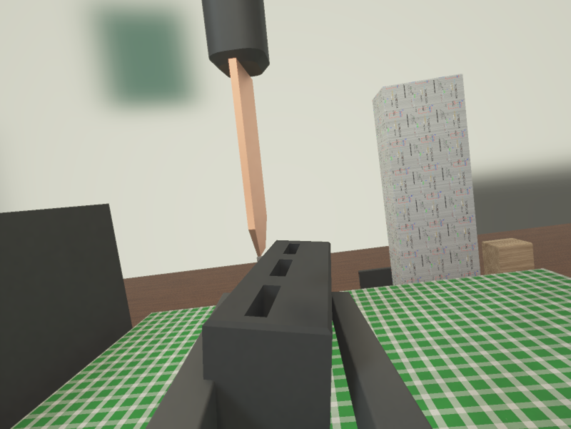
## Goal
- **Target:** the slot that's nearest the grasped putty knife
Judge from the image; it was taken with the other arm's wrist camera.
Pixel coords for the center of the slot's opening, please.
(264, 299)
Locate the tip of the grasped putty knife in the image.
(261, 252)
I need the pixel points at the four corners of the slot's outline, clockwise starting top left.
(263, 284), (281, 285), (267, 317), (244, 315)
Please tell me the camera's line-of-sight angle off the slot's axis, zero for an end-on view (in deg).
69°
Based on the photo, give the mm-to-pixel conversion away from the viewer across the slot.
1.4
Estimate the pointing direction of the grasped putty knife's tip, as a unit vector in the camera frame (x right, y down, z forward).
[0.10, 0.98, 0.16]
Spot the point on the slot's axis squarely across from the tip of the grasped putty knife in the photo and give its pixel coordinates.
(264, 253)
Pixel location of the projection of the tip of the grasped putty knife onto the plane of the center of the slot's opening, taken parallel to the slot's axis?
(262, 296)
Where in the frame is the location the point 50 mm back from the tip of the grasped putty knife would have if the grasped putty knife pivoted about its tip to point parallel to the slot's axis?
(261, 50)
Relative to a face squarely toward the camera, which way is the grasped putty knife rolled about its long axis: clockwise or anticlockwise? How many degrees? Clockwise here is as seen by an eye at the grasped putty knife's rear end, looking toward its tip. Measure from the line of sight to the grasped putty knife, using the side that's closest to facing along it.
Clockwise, 11°
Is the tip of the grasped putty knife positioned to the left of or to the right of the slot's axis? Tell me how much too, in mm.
Left, 0.8 mm
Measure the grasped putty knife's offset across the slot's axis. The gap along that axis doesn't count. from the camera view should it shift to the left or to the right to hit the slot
to the right
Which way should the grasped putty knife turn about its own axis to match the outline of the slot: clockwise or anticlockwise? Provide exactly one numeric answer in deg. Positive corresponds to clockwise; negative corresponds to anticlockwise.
2
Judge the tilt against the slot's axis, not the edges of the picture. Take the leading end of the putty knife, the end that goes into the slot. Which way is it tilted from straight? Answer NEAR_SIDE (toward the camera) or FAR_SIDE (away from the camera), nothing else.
FAR_SIDE
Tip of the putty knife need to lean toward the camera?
Yes
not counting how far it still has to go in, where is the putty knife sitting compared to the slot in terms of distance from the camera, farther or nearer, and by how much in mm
farther, 1.8 mm
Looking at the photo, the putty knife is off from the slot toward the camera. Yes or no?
No
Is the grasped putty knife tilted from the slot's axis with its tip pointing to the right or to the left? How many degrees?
Right, 6°
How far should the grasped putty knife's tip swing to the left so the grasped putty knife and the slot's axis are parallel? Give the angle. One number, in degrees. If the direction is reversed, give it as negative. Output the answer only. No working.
6
